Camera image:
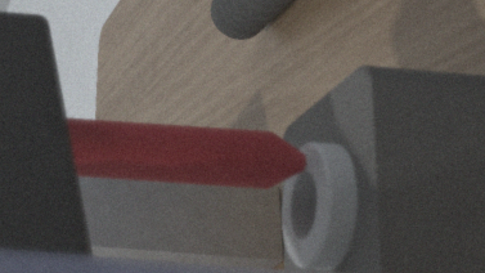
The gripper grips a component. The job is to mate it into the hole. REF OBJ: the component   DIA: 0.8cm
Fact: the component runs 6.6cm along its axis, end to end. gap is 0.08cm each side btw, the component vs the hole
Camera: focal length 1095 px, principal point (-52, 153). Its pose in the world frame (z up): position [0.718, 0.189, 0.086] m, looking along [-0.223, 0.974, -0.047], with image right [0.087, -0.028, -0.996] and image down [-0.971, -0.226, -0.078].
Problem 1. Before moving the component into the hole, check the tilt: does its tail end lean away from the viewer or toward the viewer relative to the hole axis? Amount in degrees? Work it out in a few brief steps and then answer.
If it were straight, the component would be seen about 69° from end-on
It's seen about 72° from end-on
Its tail end leans 72 - 69 = 3° away from the viewer, so its leading end points toward the viewer
Final answer: 3° away

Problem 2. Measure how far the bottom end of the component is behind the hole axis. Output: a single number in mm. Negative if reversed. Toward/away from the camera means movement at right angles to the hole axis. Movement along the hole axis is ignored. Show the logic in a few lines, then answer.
Leading end at (303, 162), hole at (303, 204)
Gap along the axis ≈ 0.2 mm
Pushed straight in, it lands at (305, 162)
Its miss has a component of 1.6 px away from the viewer
Scale that way ≈ 2.7 px/mm
Offset = 1.6 / 2.7 = 0.6 mm
Final answer: 0.6

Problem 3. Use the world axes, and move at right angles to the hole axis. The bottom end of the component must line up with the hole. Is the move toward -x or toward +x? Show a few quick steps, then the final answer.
Move toward the bottom of the picture ≈ 5.8 mm, along [-0.97, -0.23, 0.00]
Move away from the viewer ≈ -0.6 mm, along [-0.23, 0.97, 0.00]
x: 5.8 × -0.97 + -0.6 × -0.23 = -5.5 mm
Final answer: -x

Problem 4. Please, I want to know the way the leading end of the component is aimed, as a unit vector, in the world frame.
[0.02, -0.05, -1.00]

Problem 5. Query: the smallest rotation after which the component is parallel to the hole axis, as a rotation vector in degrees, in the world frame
[3, 1, 0]

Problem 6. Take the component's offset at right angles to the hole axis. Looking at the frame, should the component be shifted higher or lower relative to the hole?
Lower

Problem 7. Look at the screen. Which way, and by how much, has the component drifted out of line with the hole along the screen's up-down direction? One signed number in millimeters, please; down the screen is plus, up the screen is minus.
-5.8 mm
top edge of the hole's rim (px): (306, 170)
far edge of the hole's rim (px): (291, 203)
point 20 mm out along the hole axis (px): (160, 193)
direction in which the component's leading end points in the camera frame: [1.00, 0.07, -0.01]
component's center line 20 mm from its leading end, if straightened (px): (160, 151)
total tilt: 3°
